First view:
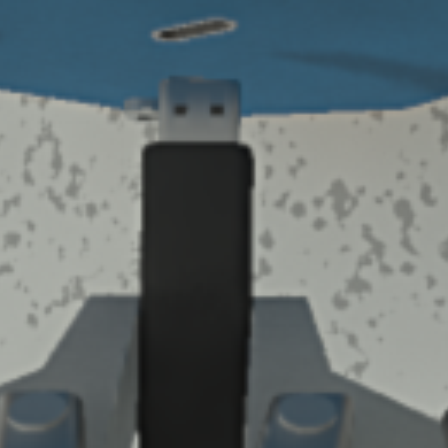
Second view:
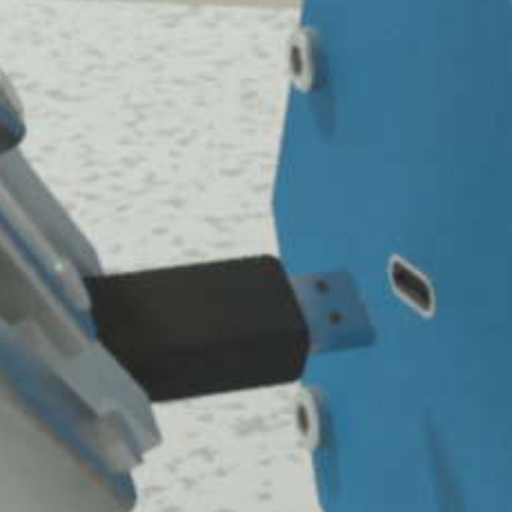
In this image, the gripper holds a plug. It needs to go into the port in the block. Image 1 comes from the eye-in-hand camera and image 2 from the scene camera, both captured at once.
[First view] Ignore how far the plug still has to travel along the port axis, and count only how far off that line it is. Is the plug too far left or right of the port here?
right
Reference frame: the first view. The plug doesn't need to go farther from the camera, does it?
No, it doesn't.
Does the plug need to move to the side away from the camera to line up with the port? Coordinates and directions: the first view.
No
